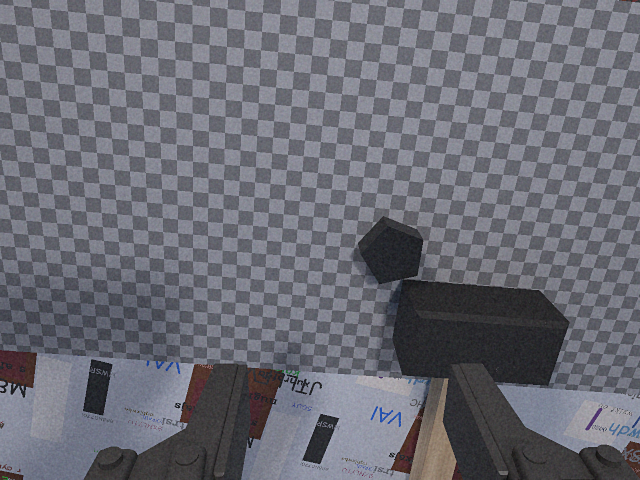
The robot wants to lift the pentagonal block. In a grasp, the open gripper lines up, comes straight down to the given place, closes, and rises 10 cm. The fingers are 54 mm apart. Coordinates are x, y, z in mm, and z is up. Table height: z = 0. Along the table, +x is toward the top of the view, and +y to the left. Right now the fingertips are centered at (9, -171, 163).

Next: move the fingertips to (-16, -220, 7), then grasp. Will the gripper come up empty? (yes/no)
yes
